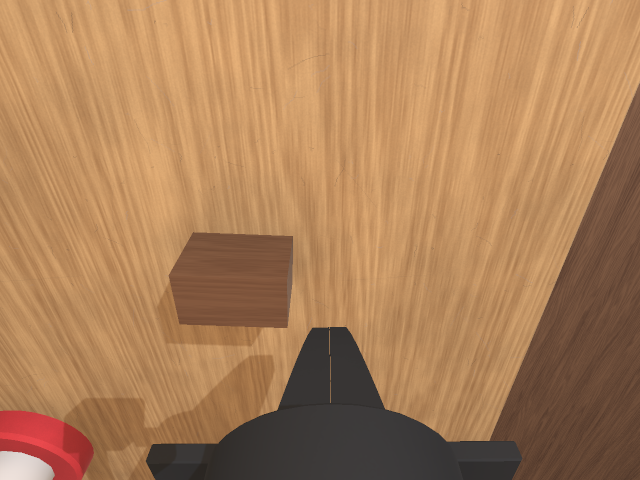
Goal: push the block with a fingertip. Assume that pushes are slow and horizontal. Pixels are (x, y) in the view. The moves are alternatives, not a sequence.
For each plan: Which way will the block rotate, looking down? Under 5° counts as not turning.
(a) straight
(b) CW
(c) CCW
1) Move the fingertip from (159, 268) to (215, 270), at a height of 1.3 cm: a
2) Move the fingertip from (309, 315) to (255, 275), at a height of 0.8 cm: c
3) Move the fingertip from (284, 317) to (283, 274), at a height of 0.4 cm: c
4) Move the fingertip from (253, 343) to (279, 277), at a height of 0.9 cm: c
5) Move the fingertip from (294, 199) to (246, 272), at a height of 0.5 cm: b
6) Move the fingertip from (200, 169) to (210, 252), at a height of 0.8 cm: c
